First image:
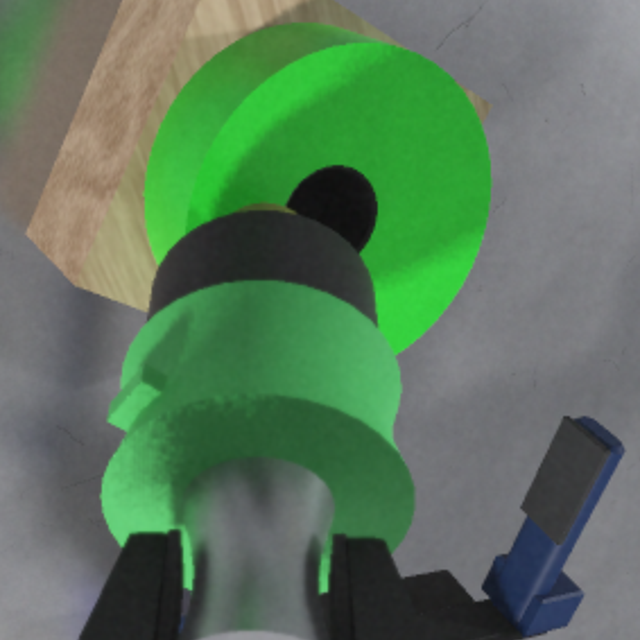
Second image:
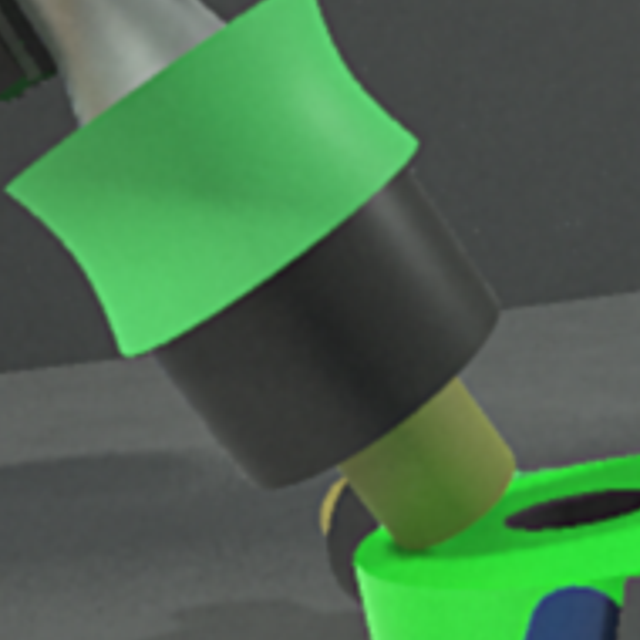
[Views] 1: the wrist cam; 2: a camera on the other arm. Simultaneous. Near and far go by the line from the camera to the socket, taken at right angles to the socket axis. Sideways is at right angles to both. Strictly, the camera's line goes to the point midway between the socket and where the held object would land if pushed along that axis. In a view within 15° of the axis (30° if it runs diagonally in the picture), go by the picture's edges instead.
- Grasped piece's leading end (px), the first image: (264, 245)
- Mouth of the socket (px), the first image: (330, 219)
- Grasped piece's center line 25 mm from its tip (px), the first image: (262, 328)
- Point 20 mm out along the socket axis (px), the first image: (379, 253)
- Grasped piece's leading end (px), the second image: (456, 501)
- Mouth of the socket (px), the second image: (581, 508)
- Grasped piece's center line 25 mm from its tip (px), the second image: (345, 352)
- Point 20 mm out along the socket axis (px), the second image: (554, 362)
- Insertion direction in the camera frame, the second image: [0.17, 0.98, 0.02]
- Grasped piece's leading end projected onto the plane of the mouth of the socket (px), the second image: (462, 533)
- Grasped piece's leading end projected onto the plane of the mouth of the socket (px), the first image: (255, 238)

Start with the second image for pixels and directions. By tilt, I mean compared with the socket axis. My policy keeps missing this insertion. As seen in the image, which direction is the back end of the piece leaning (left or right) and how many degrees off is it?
Left, 24 degrees

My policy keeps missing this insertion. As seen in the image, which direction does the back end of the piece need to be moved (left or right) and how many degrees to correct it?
Right, 24 degrees

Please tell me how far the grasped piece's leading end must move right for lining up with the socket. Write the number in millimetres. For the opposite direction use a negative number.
16.1

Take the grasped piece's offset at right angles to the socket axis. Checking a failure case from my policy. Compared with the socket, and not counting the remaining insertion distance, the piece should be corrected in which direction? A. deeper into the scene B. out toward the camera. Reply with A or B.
A

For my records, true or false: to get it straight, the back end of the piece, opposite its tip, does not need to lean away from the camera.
False

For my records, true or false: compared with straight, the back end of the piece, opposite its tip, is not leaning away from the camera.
True

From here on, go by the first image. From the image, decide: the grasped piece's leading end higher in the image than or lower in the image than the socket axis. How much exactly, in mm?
Lower, 11.3 mm

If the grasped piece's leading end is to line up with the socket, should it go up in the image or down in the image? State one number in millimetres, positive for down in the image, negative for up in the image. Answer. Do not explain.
-11.3
